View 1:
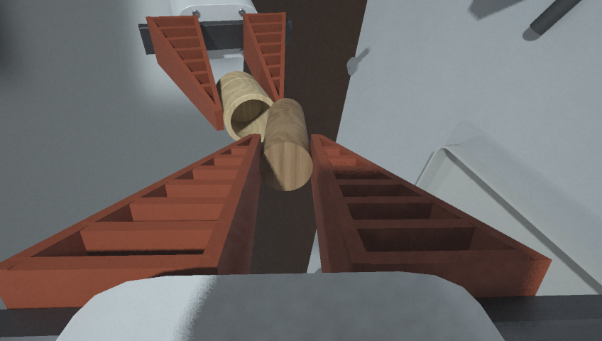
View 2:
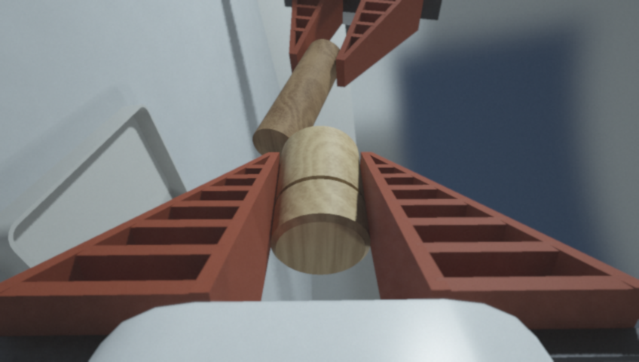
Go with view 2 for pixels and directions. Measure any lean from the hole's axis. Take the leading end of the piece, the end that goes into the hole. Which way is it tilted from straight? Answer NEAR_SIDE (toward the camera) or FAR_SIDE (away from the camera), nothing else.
FAR_SIDE

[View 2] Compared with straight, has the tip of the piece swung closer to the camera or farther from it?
farther

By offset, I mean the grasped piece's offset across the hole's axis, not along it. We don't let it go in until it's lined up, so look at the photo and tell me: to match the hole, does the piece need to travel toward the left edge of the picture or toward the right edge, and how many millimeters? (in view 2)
Toward the right edge, 20 mm

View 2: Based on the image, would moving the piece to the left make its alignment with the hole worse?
Yes

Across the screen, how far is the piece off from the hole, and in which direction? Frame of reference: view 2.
20 mm to the left

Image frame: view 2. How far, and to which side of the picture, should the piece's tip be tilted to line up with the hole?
17° to the right

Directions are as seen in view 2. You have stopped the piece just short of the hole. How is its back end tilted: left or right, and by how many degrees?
Right, 17°

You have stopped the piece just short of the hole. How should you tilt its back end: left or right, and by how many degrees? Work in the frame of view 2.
Left, 17°
